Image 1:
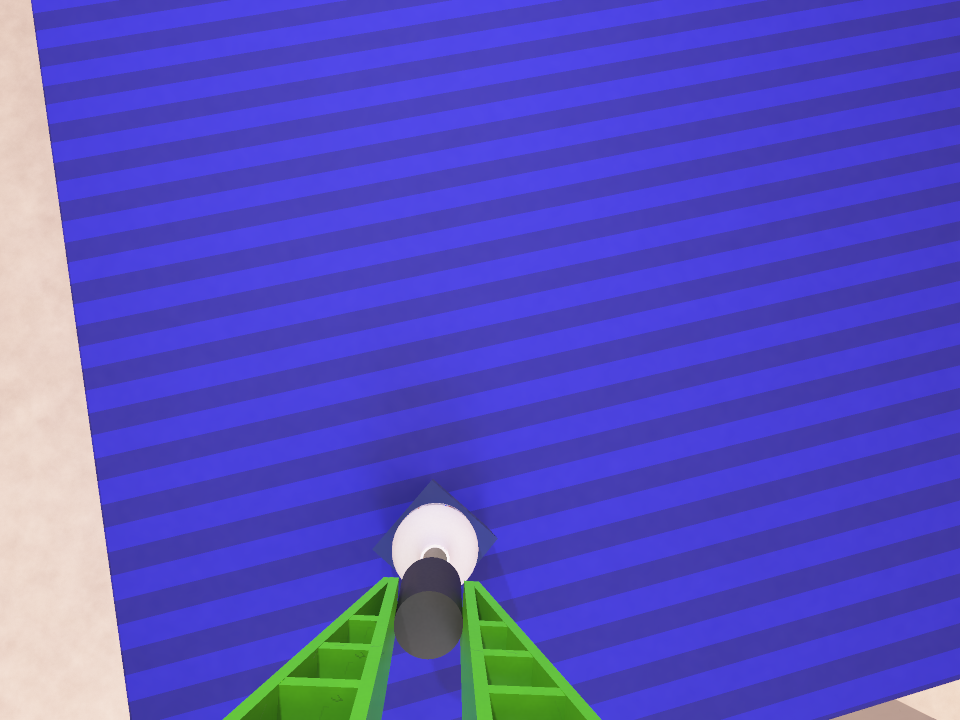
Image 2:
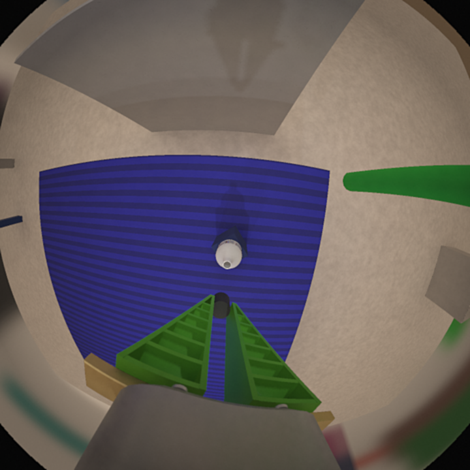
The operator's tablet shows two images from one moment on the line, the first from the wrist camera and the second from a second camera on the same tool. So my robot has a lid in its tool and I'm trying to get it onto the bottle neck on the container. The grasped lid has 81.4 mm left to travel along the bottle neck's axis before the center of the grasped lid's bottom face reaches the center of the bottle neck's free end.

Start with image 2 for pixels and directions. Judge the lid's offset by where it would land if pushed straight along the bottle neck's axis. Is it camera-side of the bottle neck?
No.
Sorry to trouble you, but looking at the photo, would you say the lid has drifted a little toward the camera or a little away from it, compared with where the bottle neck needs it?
away
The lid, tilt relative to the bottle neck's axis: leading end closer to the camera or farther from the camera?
Farther
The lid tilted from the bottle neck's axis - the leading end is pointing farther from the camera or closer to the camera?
Farther
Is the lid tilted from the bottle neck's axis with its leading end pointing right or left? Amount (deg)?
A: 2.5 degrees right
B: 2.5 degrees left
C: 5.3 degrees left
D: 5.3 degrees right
B
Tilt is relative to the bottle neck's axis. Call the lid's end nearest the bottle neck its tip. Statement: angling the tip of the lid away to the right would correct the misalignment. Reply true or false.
true
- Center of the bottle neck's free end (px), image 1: [434, 560]
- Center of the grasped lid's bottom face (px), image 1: [431, 586]
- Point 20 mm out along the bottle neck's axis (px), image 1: [434, 567]
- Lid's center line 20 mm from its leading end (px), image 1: [428, 618]
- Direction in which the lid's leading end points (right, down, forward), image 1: [-0.05, -0.03, 1.00]
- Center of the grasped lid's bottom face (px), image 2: [220, 300]
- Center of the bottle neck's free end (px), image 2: [227, 264]
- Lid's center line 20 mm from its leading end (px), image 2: [220, 308]
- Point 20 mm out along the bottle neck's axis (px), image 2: [226, 270]
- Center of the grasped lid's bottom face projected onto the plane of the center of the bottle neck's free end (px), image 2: [226, 267]
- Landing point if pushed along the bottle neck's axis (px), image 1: [433, 550]
